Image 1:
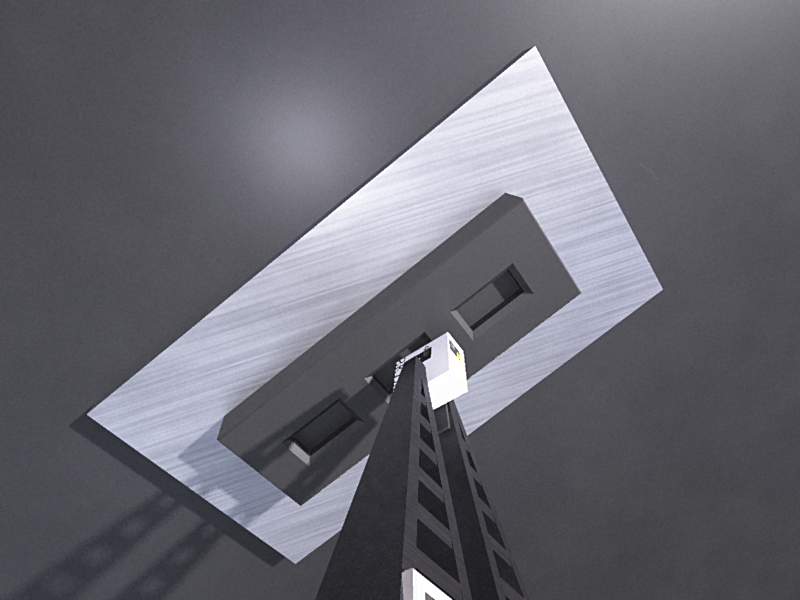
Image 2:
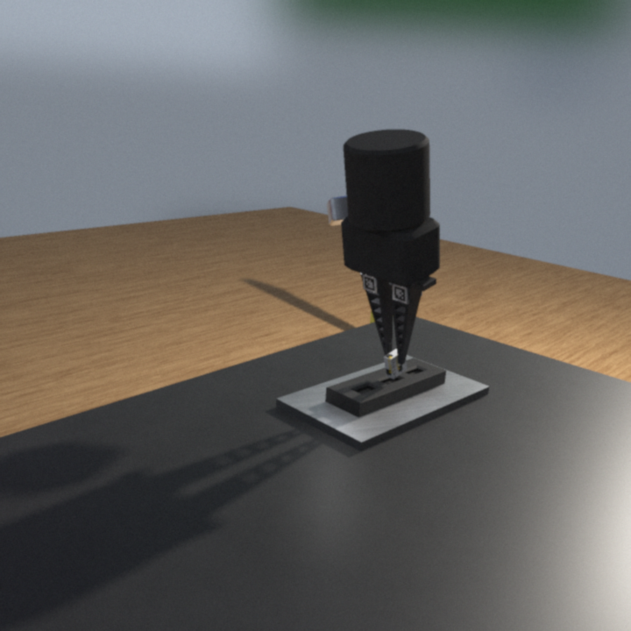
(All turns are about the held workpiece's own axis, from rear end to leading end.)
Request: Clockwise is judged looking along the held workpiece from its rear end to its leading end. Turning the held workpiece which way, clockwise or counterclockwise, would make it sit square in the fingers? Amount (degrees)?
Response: Clockwise, 1 deg
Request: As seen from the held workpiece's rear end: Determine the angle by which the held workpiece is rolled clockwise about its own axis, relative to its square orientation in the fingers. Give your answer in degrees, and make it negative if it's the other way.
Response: -1
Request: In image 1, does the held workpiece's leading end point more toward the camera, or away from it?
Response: Away
